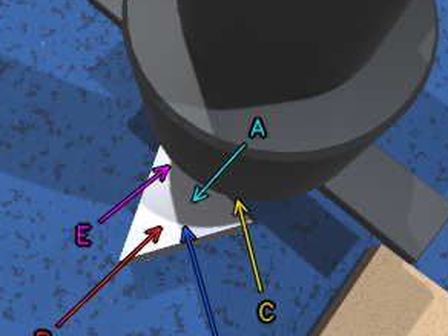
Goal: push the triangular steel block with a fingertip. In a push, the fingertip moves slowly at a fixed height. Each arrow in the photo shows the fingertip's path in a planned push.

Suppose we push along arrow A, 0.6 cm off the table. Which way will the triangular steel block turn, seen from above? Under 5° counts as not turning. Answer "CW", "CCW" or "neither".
neither
